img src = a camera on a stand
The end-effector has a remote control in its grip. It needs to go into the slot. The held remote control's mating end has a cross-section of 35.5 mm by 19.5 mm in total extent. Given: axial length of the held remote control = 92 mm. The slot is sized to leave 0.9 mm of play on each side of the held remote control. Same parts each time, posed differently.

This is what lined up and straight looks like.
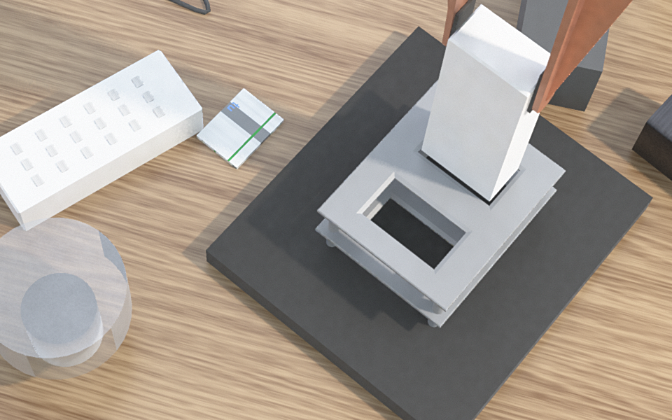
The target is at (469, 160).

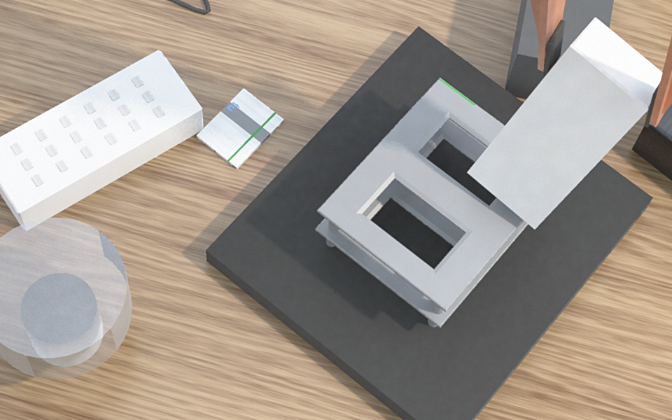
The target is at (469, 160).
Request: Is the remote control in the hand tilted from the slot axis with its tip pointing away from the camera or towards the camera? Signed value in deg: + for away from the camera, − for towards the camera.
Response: -12
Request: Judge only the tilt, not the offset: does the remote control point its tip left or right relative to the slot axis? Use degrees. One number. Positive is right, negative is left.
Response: -13
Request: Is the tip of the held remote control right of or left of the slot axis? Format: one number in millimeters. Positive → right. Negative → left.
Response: 20.1
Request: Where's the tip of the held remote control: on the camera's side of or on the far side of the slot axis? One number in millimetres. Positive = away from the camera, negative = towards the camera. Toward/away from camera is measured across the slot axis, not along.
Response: -8.0
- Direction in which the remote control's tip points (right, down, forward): [-0.33, 0.48, 0.81]
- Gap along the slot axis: 5.1 mm

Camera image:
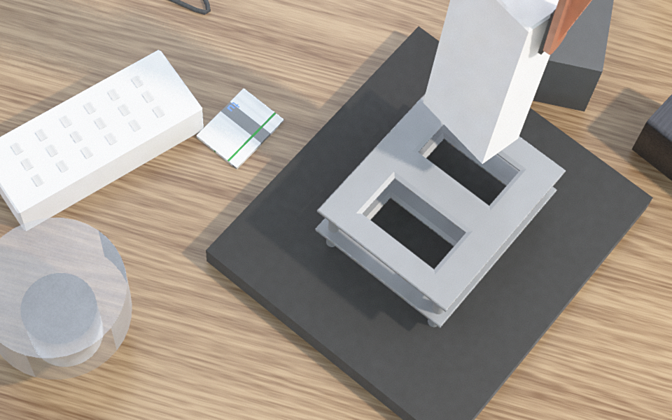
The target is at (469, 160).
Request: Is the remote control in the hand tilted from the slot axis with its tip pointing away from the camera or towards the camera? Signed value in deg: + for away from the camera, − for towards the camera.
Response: -5
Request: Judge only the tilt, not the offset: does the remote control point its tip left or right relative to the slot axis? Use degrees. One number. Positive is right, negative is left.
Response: -1
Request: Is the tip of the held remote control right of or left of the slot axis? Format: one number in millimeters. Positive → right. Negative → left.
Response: -4.3
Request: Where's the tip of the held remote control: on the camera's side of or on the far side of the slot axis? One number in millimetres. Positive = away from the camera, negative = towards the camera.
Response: 5.4
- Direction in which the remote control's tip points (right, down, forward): [-0.09, 0.47, 0.88]
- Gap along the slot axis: 22.4 mm

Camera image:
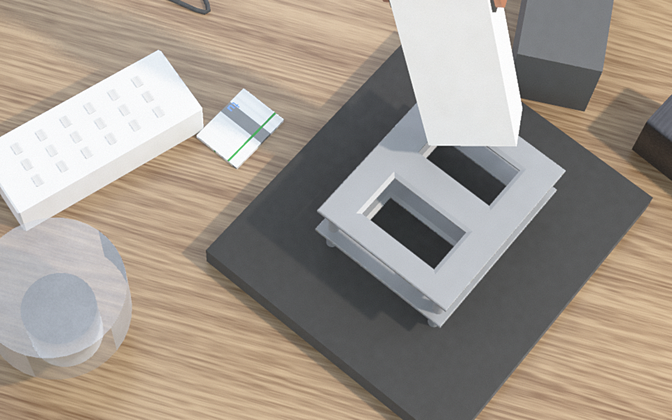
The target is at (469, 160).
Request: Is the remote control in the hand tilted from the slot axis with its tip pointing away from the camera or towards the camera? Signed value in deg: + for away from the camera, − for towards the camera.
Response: -8
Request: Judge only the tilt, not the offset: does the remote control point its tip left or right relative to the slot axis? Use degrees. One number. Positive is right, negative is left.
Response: 19
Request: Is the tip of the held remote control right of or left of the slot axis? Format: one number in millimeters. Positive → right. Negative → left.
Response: -1.4
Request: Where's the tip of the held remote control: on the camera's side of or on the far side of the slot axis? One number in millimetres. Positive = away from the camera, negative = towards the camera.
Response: 5.0
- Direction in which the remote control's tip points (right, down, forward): [0.22, 0.59, 0.78]
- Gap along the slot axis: 19.2 mm

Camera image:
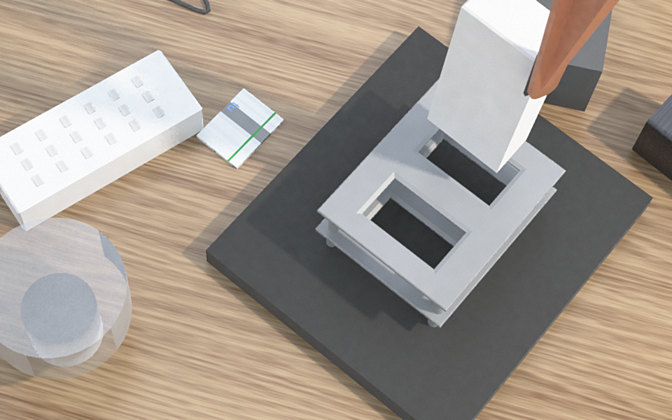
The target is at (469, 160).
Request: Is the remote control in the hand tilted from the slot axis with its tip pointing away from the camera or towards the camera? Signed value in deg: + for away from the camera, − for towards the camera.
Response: 1
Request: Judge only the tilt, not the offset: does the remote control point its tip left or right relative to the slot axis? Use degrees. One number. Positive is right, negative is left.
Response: -2
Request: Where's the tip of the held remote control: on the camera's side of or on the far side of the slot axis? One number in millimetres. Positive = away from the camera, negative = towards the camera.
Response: 3.5
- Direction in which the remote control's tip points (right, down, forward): [-0.08, 0.37, 0.93]
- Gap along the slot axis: 20.6 mm

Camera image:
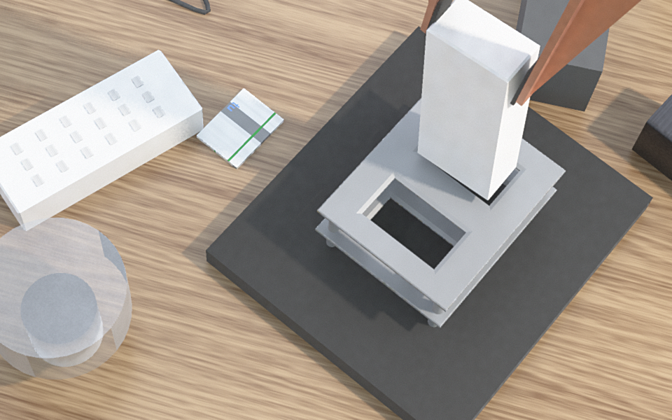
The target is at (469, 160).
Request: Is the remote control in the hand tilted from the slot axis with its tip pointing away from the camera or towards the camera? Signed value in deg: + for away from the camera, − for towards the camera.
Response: -2
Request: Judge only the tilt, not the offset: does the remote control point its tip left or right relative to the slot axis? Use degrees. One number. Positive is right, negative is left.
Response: 5
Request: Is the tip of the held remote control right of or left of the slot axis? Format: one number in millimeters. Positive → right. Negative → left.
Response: -1.1
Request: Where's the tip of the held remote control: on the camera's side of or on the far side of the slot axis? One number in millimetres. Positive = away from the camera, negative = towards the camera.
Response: -3.0
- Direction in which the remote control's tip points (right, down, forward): [0.01, 0.45, 0.89]
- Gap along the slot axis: 4.7 mm

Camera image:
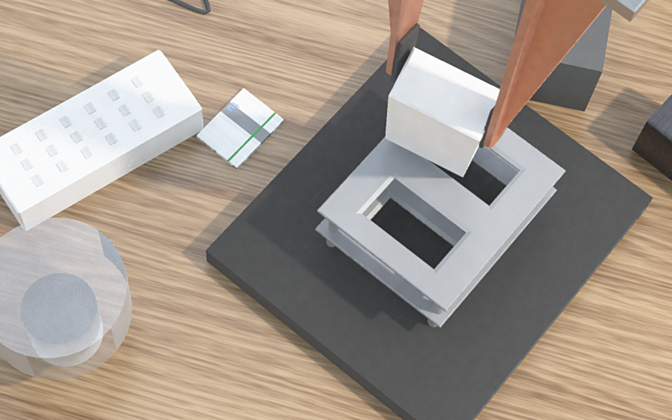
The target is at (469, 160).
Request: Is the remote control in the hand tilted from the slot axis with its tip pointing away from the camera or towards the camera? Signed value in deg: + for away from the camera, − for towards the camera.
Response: 18
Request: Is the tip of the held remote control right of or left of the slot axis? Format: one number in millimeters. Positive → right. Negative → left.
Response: -16.3
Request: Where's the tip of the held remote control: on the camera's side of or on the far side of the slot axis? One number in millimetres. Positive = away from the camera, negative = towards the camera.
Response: 2.3
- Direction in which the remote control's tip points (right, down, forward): [0.02, 0.12, 0.99]
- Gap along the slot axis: 7.2 mm
